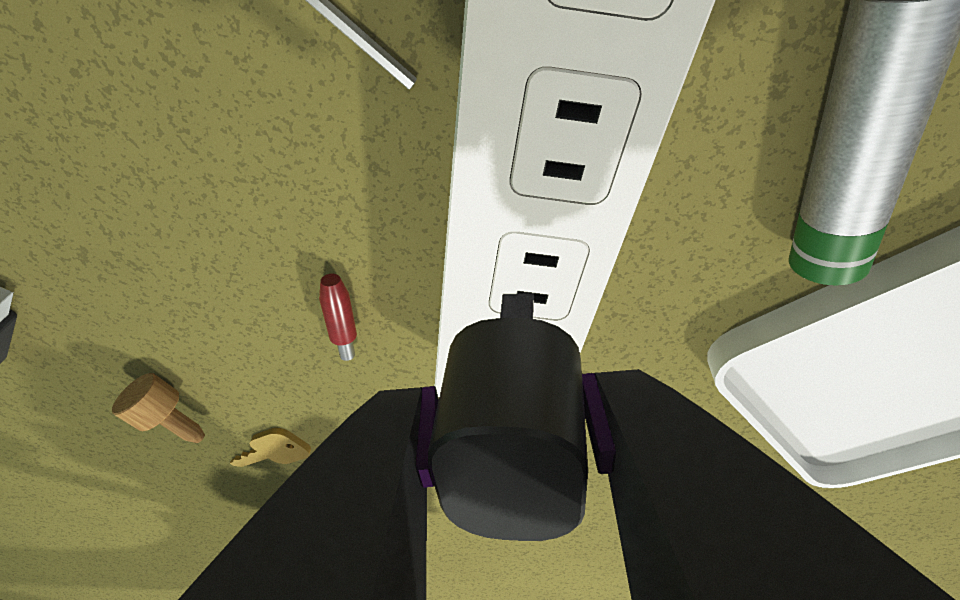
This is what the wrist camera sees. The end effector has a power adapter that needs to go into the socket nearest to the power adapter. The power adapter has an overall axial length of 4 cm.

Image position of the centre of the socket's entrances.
[536, 279]

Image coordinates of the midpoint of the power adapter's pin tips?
[519, 318]

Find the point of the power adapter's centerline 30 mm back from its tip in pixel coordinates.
[512, 440]

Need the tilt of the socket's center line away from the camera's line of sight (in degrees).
40.3°

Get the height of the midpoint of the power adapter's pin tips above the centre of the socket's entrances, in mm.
24 mm

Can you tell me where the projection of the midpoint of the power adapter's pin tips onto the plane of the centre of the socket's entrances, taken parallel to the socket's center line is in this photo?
[520, 249]

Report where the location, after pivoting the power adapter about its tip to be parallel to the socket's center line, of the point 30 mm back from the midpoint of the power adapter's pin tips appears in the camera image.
[518, 445]

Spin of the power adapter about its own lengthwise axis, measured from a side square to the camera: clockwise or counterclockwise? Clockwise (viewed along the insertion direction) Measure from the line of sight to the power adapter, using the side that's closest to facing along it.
Counterclockwise

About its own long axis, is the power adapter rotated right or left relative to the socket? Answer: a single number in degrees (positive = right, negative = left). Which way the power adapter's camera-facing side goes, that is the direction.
-12.2

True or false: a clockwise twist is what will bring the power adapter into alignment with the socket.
True

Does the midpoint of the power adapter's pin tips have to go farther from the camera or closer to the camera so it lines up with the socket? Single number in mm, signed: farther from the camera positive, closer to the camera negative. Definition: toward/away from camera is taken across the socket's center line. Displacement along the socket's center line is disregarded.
+10

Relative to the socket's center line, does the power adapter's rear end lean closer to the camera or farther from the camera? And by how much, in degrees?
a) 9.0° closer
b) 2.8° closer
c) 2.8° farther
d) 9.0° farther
b

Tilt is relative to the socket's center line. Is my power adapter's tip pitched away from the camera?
Yes.

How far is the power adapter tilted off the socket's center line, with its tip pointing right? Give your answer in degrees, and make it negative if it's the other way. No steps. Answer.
+1.9

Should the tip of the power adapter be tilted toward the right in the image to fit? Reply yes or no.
no
